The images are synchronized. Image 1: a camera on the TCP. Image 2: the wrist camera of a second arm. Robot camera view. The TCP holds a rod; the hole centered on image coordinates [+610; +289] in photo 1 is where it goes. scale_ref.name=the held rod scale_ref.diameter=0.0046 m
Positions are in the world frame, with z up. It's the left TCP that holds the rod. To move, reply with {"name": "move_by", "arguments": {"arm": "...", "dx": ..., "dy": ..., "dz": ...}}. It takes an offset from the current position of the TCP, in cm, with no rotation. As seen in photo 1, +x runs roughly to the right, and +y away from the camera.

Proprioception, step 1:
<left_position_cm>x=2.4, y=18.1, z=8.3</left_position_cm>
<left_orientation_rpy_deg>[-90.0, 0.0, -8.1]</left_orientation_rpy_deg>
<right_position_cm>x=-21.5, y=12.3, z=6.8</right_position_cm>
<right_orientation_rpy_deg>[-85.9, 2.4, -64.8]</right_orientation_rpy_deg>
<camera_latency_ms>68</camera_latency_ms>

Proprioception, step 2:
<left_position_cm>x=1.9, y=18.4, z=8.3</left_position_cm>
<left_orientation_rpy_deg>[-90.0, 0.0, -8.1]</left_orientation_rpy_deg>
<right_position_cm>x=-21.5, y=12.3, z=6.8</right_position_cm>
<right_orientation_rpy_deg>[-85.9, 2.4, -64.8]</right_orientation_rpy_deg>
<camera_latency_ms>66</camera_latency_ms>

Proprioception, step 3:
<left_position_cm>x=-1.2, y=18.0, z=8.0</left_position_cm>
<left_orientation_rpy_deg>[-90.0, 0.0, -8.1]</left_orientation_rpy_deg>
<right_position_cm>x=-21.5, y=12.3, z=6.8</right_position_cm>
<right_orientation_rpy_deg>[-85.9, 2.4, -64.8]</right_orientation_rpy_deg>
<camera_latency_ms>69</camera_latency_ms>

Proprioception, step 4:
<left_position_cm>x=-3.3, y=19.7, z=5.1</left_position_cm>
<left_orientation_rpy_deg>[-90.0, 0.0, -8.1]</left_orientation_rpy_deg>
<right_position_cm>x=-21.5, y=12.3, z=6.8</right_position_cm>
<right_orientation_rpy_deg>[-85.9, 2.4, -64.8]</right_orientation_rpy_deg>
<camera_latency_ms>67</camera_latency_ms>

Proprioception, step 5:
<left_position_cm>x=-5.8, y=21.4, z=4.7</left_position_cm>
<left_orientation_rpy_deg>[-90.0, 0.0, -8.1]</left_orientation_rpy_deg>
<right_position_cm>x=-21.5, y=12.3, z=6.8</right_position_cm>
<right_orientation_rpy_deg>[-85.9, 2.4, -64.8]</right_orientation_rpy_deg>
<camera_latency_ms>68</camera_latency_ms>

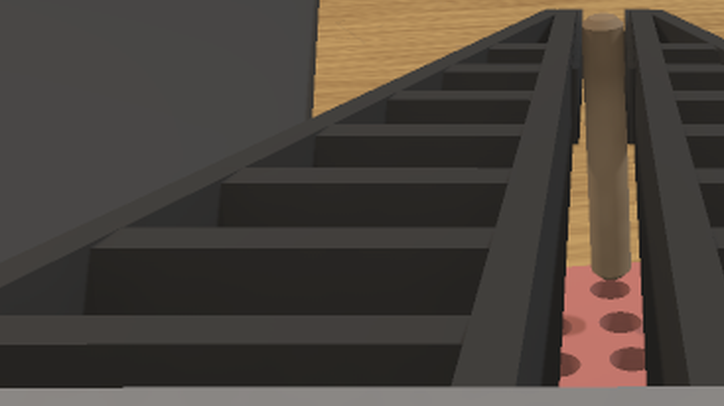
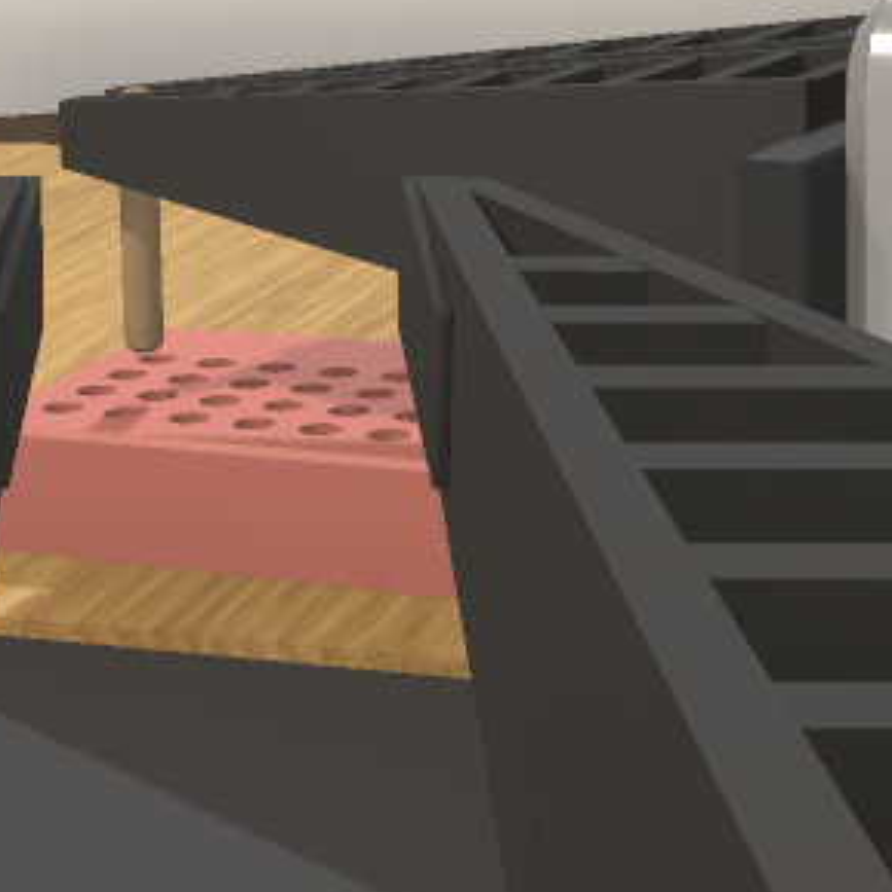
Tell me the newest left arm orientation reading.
[-90.0, 0.0, -8.1]
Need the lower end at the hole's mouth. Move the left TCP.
{"name": "move_by", "arguments": {"arm": "left", "dx": 0.1, "dy": 0.7, "dz": -0.6}}
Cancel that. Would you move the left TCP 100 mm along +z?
{"name": "move_by", "arguments": {"arm": "left", "dx": 0.0, "dy": 0.0, "dz": 10.0}}
